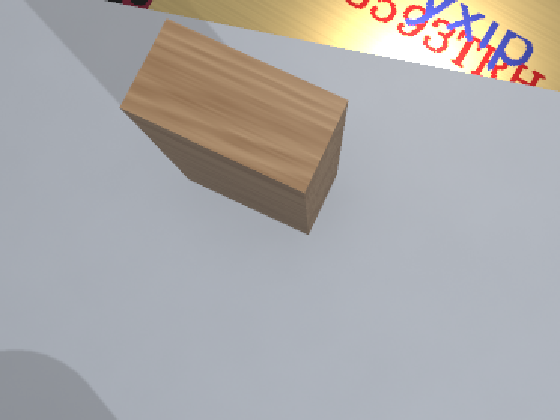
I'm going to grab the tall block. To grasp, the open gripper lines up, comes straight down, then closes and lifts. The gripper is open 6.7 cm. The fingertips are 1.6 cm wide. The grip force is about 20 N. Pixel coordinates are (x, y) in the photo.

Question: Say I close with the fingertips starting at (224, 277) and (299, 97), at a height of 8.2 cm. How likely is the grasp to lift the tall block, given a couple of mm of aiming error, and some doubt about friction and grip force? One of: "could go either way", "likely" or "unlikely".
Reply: likely
